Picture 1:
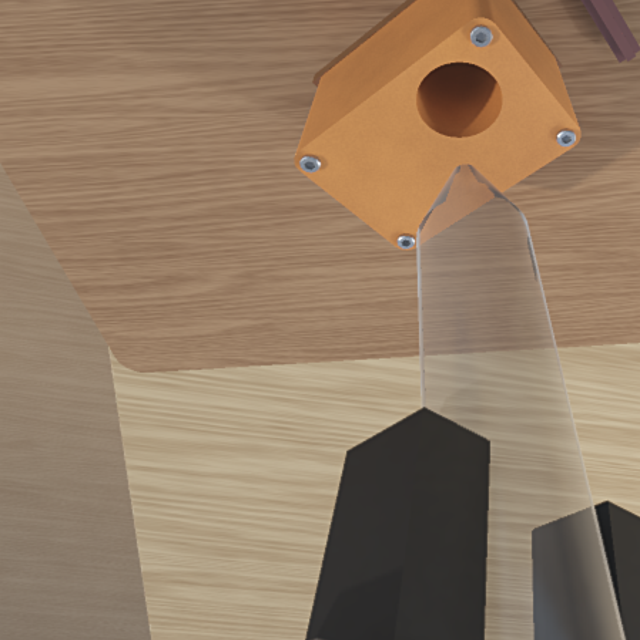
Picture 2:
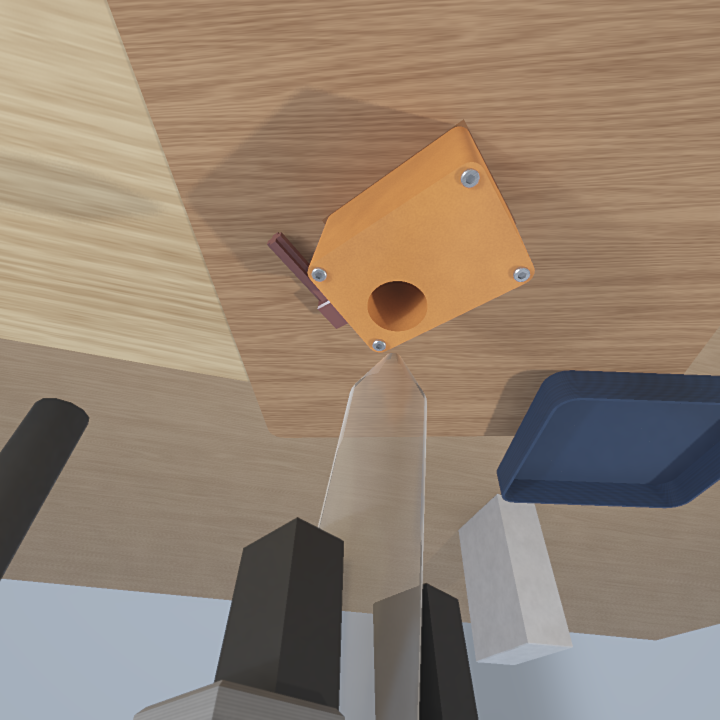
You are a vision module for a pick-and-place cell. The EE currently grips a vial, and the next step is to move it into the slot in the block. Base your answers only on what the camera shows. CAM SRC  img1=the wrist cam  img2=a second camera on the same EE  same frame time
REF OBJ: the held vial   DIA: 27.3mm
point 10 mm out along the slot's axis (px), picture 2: (396, 319)
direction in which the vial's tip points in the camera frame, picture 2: [0.14, -0.61, 0.78]
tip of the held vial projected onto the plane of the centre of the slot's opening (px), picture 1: (460, 103)
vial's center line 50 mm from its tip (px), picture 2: (379, 460)
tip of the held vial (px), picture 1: (465, 173)
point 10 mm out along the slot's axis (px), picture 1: (460, 117)
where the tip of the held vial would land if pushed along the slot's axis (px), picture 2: (396, 305)

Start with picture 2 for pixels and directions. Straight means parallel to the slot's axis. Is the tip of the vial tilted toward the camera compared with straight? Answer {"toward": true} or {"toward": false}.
{"toward": false}

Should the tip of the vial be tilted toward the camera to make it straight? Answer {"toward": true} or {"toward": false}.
{"toward": true}
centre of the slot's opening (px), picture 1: (459, 101)

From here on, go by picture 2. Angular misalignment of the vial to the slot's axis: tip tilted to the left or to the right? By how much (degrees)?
right, 2.6°
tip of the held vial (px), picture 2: (393, 359)
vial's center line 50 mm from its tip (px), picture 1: (484, 322)
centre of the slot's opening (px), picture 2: (397, 307)
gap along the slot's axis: 39 mm

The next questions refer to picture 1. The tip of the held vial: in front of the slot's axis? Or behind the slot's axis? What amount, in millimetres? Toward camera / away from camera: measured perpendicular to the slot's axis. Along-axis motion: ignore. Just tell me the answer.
behind, 1 mm

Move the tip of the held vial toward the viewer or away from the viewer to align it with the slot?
toward

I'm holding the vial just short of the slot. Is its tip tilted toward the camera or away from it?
Toward the camera.

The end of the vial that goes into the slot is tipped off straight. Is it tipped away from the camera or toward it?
toward
